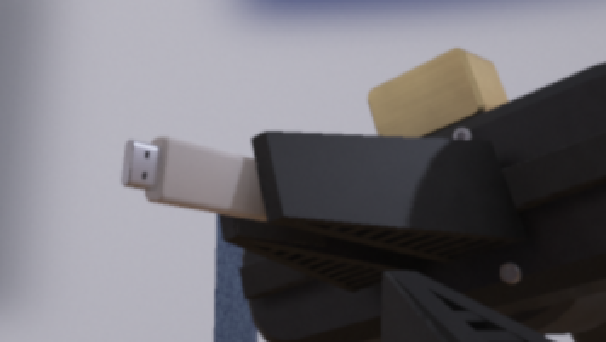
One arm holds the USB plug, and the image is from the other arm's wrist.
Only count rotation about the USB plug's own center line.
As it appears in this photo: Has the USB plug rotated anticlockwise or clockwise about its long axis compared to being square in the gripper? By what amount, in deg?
Clockwise, 19°
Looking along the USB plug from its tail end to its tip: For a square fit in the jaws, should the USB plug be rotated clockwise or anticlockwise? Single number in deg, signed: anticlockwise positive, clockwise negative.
-19
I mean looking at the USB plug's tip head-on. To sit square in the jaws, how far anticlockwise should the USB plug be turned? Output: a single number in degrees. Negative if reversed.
19
